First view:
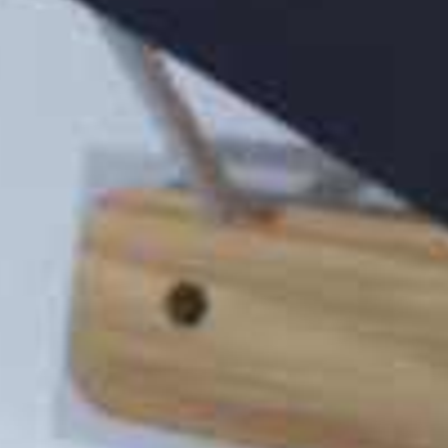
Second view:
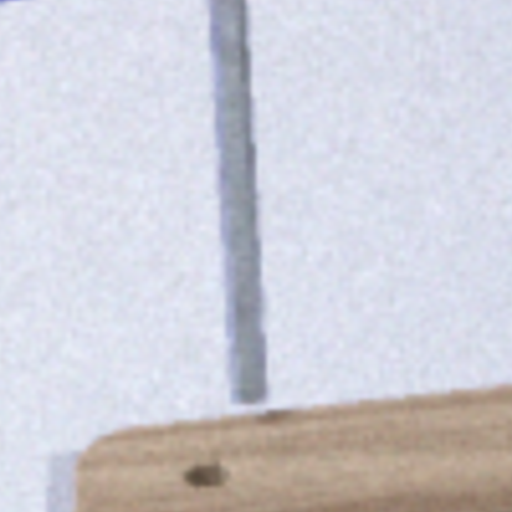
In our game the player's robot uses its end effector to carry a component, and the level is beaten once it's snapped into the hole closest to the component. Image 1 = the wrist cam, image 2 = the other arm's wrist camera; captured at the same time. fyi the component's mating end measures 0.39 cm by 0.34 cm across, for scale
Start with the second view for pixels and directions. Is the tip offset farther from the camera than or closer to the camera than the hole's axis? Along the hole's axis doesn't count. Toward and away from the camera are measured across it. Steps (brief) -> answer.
The second view: tip at (249, 403), hole at (208, 473)
The first view: tip at (229, 214), hole at (186, 304)
Let g be the gap along the axis, d the offset away from the second view's camera, and s the offset to the right in the second view
s ≈ 5.0 mm
In the second view it looks 6.5 mm out along the axis: 0.85 g + 0.53 d - 0.01 s = 6.5
In the first view it looks -9.3 mm across the axis (down is positive): -1.0 d - 0.05 s = -9.3
Solving: g = 2.1 mm, d = 9.0 mm
Answer: farther

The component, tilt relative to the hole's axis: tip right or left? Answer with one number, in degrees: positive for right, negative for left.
-4

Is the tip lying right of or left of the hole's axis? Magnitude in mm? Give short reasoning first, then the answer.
Tip at (249, 403), hole at (208, 473)
Gap along the axis ≈ 2.0 mm
Pushed straight in, it lands at (251, 419)
Its miss has a component of 49.9 px right
Scale that way ≈ 10.04 px/mm
Offset = 49.9 / 10.04 = 5.0 mm
Answer: right, 5.0 mm

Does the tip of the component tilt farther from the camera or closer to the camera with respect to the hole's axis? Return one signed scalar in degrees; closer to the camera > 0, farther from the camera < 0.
+29

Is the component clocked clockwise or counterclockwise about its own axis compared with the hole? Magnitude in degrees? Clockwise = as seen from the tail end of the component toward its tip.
Hard to tell from this view: somewhere between 16° clockwise and 14° counterclockwise. I'd look again from closer, or from another side.

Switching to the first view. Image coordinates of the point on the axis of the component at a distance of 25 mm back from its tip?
(137, 54)

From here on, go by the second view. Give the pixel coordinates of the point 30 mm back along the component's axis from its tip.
(233, 107)

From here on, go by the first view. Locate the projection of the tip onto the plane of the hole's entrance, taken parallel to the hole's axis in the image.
(239, 216)
